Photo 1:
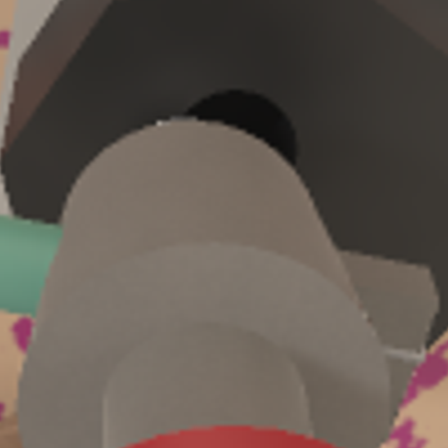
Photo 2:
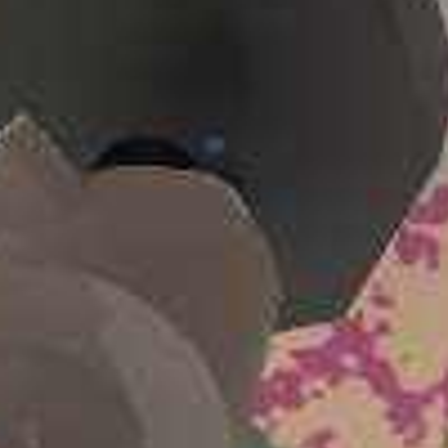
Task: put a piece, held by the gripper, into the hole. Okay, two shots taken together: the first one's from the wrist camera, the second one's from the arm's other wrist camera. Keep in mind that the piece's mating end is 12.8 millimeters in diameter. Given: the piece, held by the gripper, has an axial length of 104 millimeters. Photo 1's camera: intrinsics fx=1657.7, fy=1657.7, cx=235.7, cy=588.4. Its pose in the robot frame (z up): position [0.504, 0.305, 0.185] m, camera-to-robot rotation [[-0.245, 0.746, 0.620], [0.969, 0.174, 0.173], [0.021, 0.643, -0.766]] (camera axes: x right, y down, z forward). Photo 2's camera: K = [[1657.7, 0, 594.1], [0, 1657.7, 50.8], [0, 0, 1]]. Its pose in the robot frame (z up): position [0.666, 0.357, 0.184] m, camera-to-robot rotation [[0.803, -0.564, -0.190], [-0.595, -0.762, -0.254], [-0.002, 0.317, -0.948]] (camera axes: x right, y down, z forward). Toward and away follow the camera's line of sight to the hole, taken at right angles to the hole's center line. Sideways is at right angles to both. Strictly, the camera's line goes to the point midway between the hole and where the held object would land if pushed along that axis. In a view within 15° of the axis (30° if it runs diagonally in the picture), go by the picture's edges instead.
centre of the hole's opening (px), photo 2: (148,193)
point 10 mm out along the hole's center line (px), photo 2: (124,231)
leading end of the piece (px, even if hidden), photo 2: (195,222)
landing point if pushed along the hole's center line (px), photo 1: (181,162)
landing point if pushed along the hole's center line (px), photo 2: (199,214)
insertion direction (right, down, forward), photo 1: [-0.02, -0.64, 0.77]
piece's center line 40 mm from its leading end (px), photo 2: (71,400)
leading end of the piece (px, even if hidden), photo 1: (181,171)

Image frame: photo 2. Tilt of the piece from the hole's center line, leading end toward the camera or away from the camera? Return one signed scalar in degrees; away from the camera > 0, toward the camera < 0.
0
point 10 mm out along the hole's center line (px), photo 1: (236,191)

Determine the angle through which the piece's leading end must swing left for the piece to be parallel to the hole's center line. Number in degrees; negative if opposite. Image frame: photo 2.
3

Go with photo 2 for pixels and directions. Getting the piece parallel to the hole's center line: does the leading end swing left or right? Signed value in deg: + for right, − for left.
-3
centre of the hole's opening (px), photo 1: (234,150)
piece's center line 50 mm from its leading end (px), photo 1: (206,428)

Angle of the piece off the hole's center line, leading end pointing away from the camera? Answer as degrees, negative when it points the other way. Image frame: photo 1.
0
